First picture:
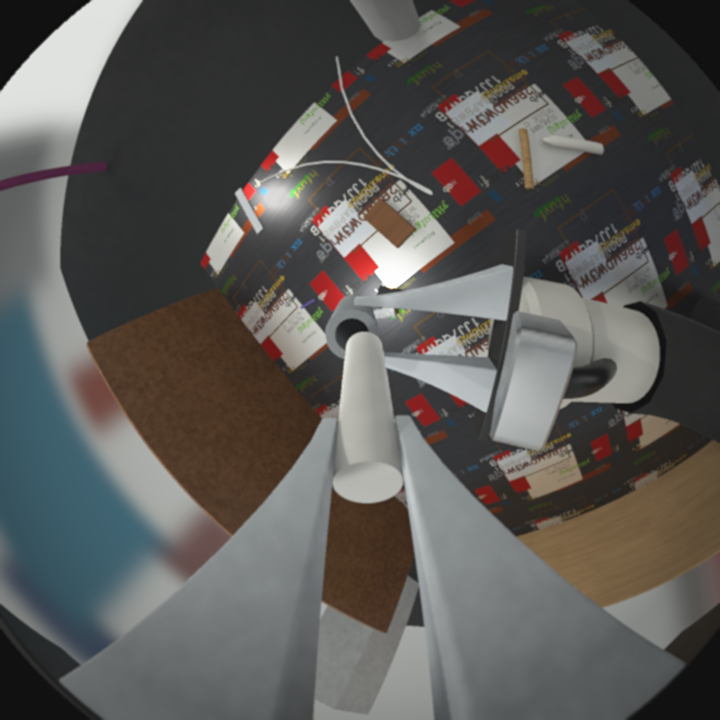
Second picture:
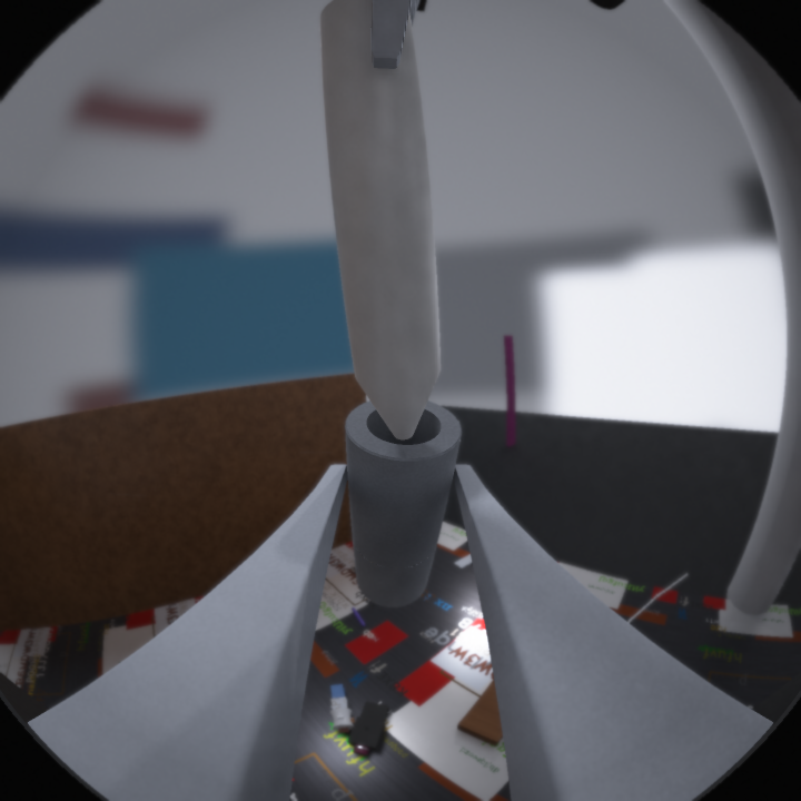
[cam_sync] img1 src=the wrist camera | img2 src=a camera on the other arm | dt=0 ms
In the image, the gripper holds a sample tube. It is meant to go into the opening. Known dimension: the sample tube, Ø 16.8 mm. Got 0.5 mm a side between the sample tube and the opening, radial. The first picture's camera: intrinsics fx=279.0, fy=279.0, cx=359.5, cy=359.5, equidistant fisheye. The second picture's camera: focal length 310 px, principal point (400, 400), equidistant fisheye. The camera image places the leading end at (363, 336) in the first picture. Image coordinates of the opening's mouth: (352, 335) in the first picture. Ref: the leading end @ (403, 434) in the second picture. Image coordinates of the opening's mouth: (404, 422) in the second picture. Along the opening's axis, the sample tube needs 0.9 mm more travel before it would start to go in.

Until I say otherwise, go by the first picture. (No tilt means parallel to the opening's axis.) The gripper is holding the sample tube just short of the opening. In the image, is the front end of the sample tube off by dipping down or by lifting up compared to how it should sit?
up

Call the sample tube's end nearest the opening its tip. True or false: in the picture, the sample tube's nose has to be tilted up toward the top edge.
False

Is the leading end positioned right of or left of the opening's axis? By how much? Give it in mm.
6 mm right

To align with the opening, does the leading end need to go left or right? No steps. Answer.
left
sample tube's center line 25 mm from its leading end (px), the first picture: (364, 358)
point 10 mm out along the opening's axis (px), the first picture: (351, 340)
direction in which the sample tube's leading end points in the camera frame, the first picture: [0.00, -0.46, 0.89]
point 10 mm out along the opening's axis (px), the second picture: (406, 384)
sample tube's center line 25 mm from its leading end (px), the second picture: (393, 320)
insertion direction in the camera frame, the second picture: [-0.06, 0.88, 0.47]
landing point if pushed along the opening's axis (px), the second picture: (403, 437)
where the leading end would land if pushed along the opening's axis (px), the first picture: (363, 335)
